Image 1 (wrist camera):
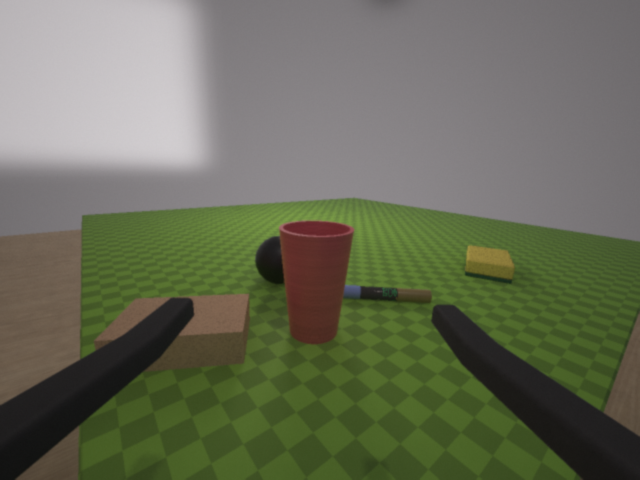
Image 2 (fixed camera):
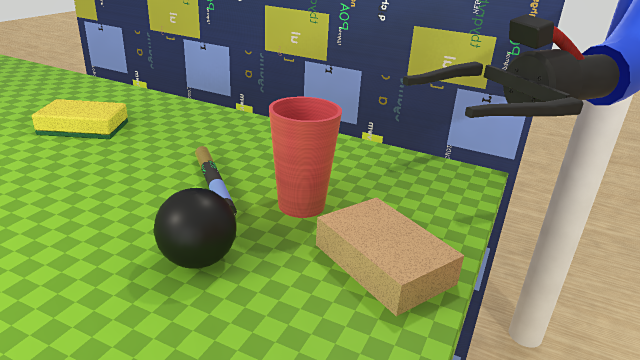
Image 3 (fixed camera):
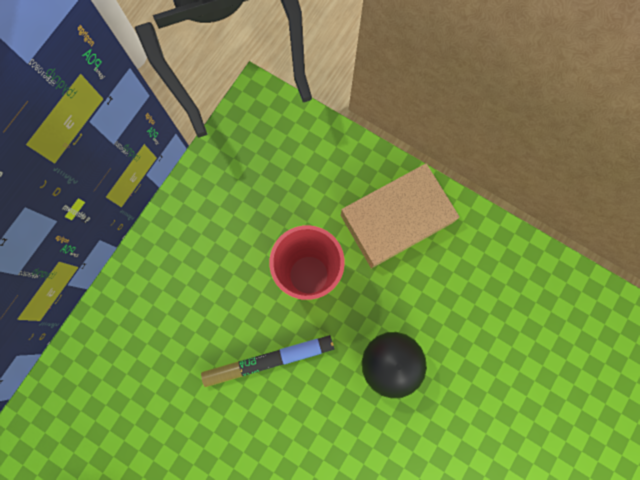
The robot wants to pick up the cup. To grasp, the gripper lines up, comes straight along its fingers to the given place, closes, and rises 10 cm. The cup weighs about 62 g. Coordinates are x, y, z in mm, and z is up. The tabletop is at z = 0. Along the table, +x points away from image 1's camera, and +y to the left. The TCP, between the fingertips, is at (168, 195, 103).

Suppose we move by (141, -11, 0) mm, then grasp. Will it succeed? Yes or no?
Yes

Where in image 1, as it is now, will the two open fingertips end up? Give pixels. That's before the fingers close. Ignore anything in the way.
(274, 230) and (383, 233)

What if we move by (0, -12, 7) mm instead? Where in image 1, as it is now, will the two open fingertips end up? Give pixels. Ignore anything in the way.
(222, 294) and (463, 300)

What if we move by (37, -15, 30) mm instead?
(251, 217) and (442, 223)

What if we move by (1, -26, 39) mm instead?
(256, 214) and (513, 222)

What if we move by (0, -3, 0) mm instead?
(200, 308) and (438, 314)
